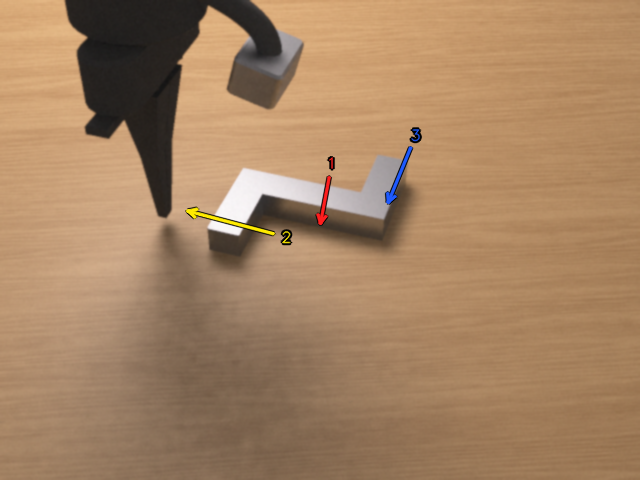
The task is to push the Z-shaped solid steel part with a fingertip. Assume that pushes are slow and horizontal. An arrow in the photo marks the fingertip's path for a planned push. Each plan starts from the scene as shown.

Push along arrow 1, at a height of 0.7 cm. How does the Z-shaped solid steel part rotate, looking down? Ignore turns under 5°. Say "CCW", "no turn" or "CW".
CW

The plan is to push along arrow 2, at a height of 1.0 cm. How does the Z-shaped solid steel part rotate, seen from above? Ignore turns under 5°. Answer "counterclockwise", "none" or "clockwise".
clockwise
